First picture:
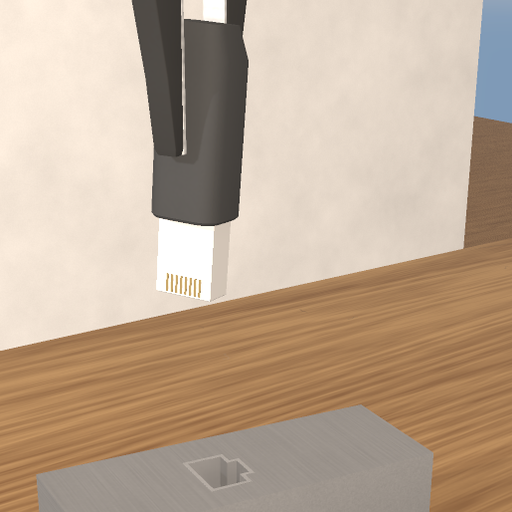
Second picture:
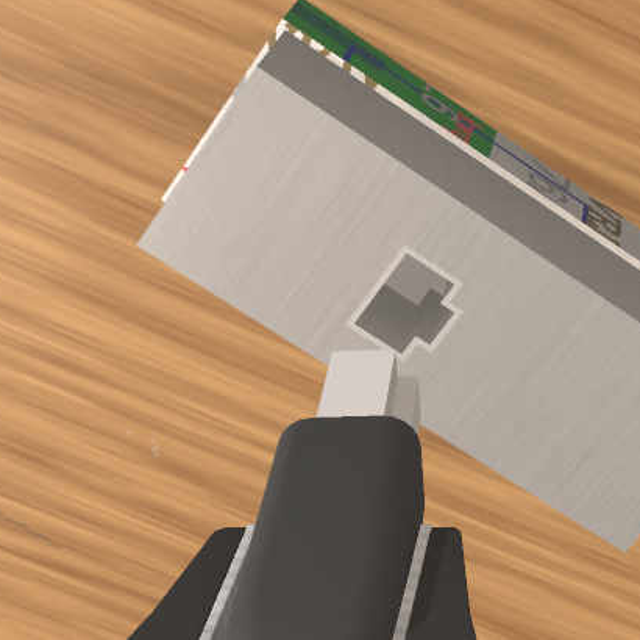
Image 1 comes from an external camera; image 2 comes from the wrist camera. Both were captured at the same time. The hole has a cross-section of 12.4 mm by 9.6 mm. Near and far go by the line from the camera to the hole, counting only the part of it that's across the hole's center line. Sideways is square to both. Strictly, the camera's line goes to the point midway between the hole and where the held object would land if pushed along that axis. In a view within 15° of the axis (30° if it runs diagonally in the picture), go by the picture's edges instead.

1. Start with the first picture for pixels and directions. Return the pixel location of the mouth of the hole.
(216, 472)
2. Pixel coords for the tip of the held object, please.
(191, 293)
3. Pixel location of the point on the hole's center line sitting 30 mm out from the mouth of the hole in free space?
(215, 333)
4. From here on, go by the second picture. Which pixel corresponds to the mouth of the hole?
(404, 304)
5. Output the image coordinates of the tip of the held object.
(368, 396)
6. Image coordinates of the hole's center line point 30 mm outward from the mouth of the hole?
(365, 417)
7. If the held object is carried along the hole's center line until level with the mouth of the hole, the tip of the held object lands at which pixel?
(415, 260)
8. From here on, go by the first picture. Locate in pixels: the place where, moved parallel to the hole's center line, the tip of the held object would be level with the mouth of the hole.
(194, 462)
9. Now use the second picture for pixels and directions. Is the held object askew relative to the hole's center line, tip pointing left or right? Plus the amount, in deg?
4° left
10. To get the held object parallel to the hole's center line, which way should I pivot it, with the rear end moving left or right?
left
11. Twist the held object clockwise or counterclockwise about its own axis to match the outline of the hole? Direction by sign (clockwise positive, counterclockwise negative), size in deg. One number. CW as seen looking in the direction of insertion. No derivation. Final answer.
+37
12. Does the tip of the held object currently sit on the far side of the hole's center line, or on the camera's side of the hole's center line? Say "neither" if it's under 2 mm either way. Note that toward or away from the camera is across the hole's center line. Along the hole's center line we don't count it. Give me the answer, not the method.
camera's side
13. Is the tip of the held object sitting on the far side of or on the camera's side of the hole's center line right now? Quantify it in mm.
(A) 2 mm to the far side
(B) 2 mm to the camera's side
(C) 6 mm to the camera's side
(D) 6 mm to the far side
C
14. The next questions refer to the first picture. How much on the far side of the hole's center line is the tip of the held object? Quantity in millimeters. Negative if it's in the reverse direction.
+5
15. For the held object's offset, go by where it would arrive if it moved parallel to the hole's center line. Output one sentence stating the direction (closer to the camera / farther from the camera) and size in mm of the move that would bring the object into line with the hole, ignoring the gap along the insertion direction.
Move it 5 mm closer to the camera.
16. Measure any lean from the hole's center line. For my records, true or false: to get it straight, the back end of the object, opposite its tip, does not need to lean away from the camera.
True
